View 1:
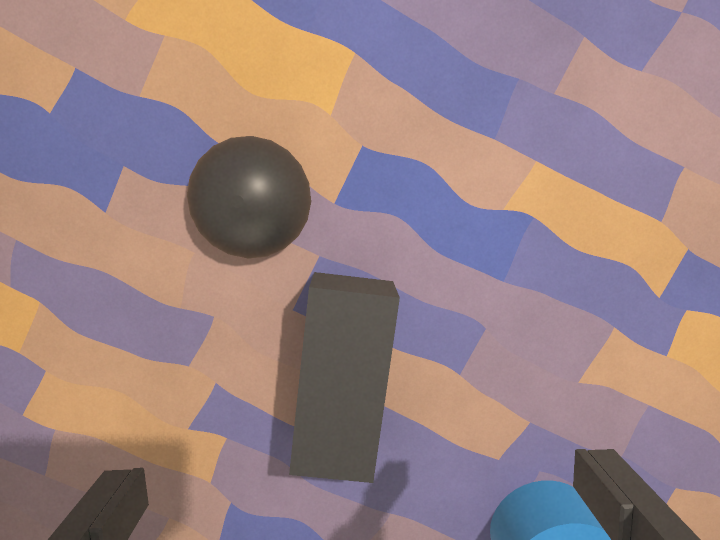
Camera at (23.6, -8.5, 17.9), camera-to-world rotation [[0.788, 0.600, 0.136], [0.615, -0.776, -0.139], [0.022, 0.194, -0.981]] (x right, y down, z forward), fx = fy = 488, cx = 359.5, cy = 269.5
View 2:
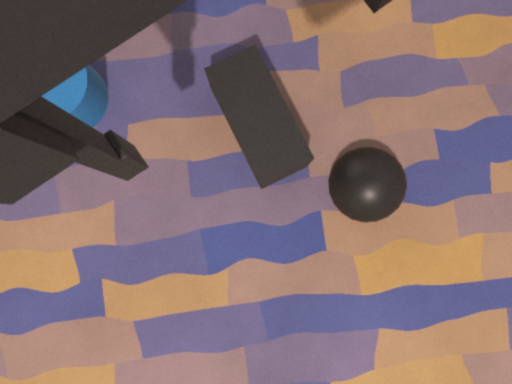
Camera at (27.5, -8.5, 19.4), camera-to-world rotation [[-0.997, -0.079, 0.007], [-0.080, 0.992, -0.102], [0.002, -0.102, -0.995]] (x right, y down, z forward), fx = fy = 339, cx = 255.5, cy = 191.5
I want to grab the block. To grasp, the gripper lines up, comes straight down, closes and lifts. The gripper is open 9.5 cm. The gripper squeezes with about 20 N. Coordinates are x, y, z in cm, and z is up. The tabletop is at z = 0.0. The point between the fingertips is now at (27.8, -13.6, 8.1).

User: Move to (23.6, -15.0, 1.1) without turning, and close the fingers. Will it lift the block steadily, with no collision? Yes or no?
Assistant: No

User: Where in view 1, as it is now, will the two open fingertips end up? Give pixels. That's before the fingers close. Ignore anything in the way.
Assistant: (103, 323) and (371, 313)
